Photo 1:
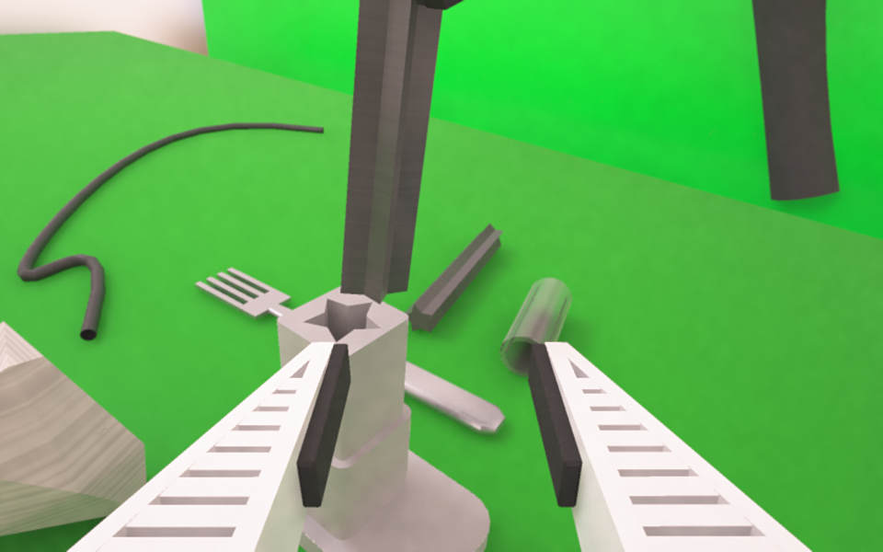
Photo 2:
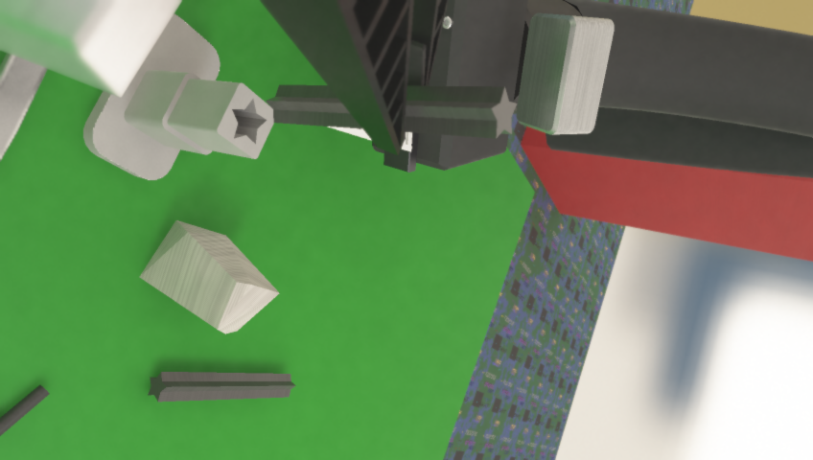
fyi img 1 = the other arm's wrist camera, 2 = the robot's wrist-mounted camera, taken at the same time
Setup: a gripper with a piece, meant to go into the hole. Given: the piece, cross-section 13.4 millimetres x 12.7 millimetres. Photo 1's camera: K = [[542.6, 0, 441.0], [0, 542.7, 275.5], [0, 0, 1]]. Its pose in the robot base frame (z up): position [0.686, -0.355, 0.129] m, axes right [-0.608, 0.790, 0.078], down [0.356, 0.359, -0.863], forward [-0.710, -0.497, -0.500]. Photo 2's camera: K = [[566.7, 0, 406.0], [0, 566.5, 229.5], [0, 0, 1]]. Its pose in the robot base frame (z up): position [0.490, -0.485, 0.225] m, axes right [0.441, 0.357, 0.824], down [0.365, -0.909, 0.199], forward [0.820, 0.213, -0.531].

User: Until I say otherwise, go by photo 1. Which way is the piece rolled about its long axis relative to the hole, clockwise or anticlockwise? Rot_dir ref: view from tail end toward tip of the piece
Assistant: Anticlockwise
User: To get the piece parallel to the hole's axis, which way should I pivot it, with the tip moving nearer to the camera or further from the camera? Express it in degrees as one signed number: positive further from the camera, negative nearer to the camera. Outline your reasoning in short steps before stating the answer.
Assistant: If it were straight, the piece would be seen about 58° from end-on
It's seen about 62° from end-on
Its tail end leans 62 - 58 = 4° further from the camera, so its tip points nearer to the camera
=> 4
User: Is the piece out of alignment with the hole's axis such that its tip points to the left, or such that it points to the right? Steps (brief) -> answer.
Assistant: Tip at (372, 287)
30 mm back along its center line: (386, 135)
If it were straight, that would be at (374, 137)
The difference has a component of 12.2 px to the right
At about 5.83 px/mm, that's 12.2 / 5.83 = 2.1 mm
Its tail end leans asin(2.1 / 30) = 4° that way, so its tip points to the left
=> Left
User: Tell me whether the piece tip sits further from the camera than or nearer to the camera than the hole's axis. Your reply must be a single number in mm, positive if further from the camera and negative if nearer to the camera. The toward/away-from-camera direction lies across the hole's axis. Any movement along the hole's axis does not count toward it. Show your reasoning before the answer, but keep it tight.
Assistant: Photo 1: tip at (372, 287), hole at (344, 317)
Photo 2: tip at (281, 105), hole at (248, 122)
Let g be the gap along the axis, d the offset away from photo 1's camera, and s the offset to the right in photo 1
s ≈ 5.7 mm
In photo 1 it looks 6.0 mm out along the axis: 0.82 g + 0.57 d - 0.02 s = 6.0
In photo 2 it looks 10.4 mm out along the axis: 0.65 g - 0.71 d - 0.27 s = 10.4
Solving: g = 11.7 mm, d = -6.1 mm
=> -6.1
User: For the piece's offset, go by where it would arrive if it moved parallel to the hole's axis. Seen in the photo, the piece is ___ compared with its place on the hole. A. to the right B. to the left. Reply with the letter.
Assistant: A
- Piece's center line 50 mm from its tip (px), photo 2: (388, 109)
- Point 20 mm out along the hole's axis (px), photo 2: (288, 127)
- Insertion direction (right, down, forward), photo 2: [-0.82, -0.20, 0.53]
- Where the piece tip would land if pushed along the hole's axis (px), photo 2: (258, 102)
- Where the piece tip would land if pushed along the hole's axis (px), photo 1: (371, 334)
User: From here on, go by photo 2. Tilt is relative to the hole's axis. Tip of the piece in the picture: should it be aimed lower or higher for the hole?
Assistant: higher
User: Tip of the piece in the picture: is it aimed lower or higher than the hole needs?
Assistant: lower
